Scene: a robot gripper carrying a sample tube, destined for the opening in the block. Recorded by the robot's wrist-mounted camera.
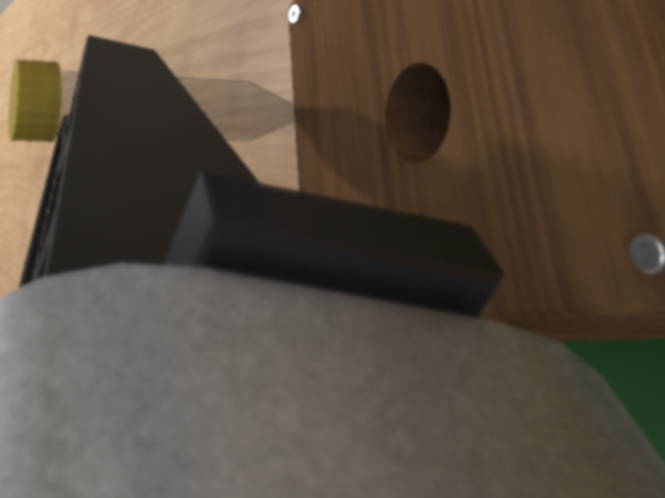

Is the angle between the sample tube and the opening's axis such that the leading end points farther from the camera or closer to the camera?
closer
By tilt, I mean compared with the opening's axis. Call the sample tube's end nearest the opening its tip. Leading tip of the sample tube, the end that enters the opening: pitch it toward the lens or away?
Away
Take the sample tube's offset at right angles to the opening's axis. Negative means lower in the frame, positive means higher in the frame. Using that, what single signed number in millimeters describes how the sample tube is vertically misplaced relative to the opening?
-3.9 mm
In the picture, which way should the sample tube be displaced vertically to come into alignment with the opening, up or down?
Up
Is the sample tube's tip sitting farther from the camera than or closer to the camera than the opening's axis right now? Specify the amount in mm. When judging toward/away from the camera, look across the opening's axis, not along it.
farther, 37.8 mm
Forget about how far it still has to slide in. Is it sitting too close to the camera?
No
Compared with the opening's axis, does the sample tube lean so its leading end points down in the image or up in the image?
up
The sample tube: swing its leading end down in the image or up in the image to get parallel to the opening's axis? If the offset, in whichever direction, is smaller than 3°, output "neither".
down
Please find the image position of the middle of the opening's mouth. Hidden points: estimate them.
(416,112)
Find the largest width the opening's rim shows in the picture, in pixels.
100 px
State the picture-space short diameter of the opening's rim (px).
65 px
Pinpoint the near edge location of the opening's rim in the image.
(450,117)
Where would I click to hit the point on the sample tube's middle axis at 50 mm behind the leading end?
(64,102)
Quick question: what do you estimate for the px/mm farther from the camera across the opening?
4.0
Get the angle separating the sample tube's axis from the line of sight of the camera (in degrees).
63°
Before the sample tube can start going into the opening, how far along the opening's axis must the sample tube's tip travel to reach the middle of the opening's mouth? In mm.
0.3 mm
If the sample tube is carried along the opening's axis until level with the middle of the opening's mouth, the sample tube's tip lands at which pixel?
(298,113)
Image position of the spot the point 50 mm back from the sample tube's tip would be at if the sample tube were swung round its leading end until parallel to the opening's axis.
(69,75)
